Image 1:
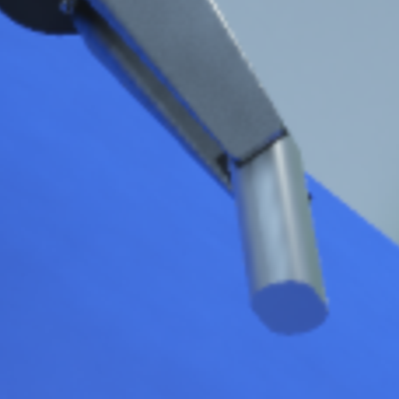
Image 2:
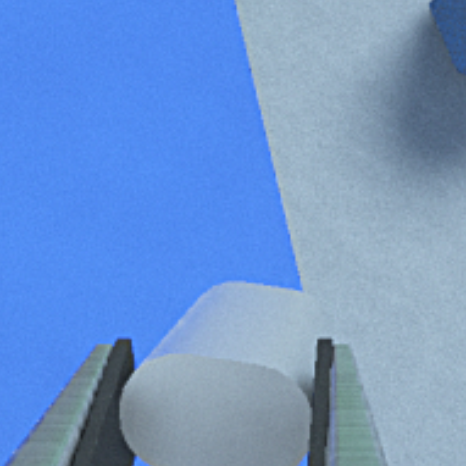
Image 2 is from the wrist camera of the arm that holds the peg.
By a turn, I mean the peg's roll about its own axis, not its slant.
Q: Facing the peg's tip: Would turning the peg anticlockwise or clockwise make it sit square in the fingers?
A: Clockwise
